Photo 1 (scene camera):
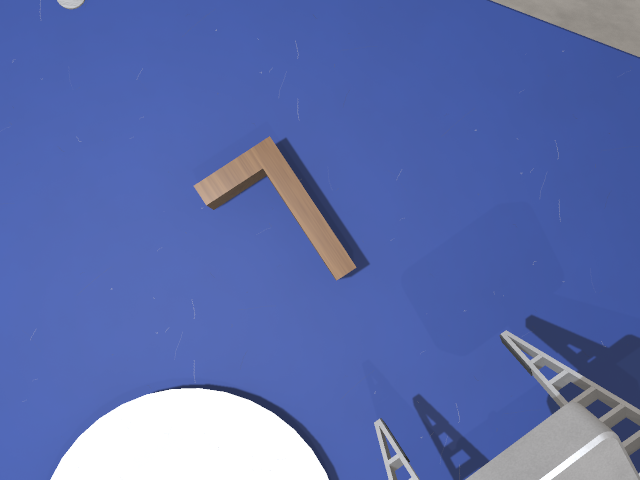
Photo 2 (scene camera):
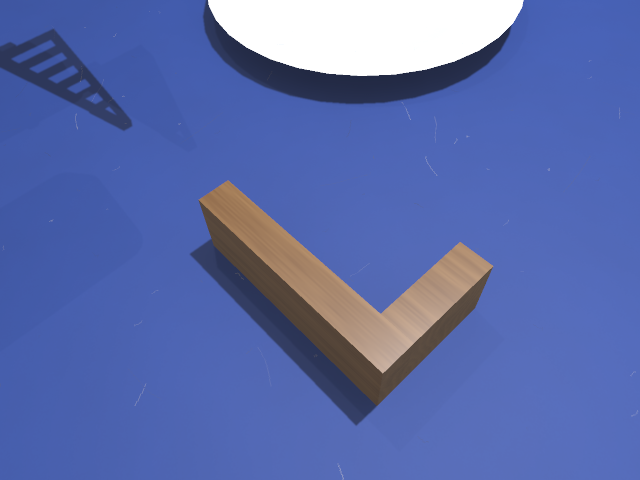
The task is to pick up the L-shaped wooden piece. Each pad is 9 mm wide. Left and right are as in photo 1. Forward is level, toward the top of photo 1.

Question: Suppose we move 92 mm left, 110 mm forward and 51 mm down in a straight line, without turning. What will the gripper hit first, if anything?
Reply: Nothing
